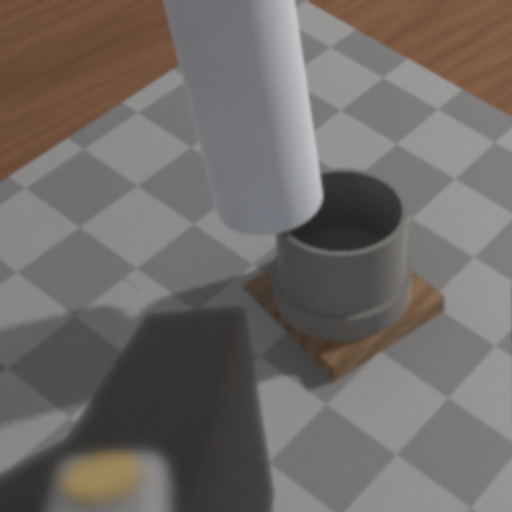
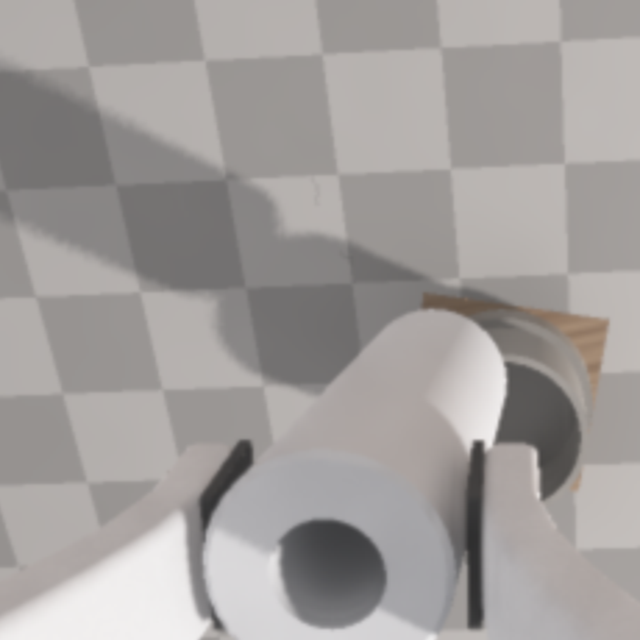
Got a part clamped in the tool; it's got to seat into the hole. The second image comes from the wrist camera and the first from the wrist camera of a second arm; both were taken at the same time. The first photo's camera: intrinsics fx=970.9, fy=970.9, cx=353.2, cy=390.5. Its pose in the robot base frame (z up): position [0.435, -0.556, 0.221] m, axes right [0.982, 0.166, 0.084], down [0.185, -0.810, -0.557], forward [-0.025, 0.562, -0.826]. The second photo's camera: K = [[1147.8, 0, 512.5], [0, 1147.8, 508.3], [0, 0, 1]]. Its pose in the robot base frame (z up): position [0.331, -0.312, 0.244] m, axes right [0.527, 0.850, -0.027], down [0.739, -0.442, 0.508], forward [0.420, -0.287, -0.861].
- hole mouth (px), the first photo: (341, 209)
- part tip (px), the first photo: (269, 200)
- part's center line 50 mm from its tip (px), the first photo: (233, 17)
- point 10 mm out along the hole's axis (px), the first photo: (340, 179)
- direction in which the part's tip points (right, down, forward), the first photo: [0.09, 0.66, 0.75]
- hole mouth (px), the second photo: (501, 438)
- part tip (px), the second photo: (434, 381)
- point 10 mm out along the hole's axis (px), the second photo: (500, 456)
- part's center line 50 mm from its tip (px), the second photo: (397, 447)
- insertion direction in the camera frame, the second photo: [0.01, -0.39, 0.92]
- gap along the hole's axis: 4.0 mm
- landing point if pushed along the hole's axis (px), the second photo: (435, 375)
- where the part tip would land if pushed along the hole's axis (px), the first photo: (270, 212)

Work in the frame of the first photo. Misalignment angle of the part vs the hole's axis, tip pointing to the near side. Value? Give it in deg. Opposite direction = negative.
2

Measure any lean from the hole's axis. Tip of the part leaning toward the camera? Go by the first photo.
Yes

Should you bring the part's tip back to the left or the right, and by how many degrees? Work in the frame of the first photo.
The left, 5°

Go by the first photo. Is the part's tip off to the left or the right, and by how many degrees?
The right, 5°

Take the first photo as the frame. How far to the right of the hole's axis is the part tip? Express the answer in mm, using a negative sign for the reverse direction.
-18.6

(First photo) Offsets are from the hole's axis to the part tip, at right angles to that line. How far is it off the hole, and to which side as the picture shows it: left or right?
18.6 mm to the left

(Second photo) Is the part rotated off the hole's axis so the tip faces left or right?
right

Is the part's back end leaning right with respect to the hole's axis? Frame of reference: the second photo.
no
